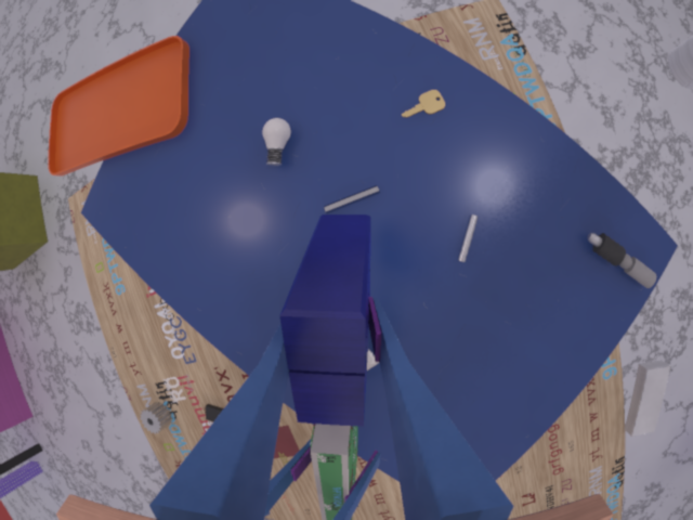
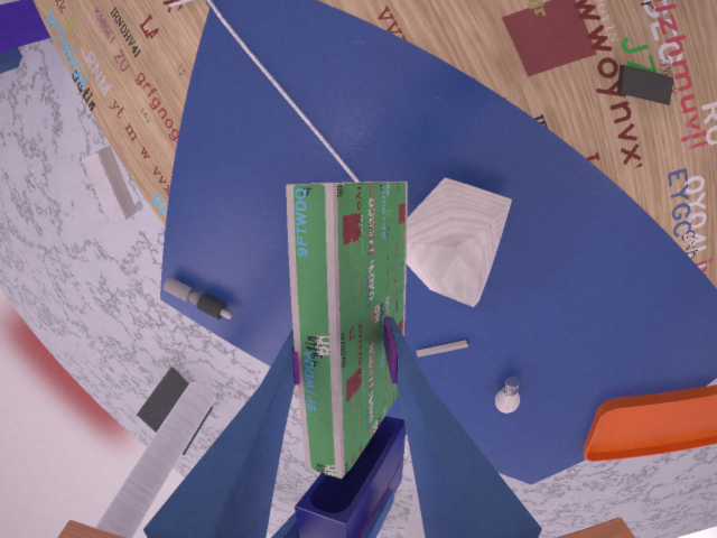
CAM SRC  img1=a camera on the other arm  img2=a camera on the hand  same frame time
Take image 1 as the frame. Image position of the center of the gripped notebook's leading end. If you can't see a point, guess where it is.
[337, 392]
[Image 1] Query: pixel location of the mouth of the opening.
[340, 353]
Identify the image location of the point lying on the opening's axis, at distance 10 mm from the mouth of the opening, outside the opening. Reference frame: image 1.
[341, 369]
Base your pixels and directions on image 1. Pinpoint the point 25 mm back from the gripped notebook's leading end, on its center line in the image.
[338, 422]
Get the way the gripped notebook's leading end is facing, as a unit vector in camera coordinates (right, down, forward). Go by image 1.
[-0.02, -0.89, -0.45]
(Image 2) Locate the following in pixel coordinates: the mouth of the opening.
[358, 458]
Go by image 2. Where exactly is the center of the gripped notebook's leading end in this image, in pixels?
[360, 422]
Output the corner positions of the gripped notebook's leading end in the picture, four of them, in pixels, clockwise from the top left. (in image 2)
[373, 381], [402, 387], [341, 479], [304, 467]
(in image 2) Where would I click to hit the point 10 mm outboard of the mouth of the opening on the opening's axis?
[357, 444]
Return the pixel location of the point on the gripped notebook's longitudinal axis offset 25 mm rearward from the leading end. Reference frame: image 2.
[360, 376]
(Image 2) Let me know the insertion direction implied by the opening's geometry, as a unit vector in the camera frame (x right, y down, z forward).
[0.02, 0.97, 0.23]
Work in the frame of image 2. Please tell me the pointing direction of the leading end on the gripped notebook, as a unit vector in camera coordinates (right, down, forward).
[0.01, 0.97, 0.23]
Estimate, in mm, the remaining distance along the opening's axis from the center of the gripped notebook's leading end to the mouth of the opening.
24.7 mm
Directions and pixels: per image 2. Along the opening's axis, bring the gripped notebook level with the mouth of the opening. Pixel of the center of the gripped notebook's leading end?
[361, 461]
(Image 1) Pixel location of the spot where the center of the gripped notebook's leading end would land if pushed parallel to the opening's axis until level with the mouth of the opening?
[335, 355]
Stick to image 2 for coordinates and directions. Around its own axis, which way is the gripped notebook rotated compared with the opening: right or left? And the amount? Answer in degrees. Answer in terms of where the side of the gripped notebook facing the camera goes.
0°
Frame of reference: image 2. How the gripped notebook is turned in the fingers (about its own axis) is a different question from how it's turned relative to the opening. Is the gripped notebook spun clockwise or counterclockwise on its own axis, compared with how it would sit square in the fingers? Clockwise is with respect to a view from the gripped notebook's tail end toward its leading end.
clockwise
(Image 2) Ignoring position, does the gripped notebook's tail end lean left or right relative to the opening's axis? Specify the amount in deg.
0°
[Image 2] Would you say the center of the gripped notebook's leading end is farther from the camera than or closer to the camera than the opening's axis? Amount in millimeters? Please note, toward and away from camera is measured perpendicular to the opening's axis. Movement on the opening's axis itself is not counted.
2.1 mm closer
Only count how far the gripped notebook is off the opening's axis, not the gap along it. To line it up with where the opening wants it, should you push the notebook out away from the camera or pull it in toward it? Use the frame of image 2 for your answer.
Push out
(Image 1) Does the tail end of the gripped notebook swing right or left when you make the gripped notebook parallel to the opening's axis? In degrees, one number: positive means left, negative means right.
0
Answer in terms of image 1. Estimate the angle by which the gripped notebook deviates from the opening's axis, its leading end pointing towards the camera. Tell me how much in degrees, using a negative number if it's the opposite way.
0
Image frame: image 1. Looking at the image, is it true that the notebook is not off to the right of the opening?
Yes
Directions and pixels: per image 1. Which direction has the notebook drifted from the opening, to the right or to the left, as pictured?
It has drifted to the left.
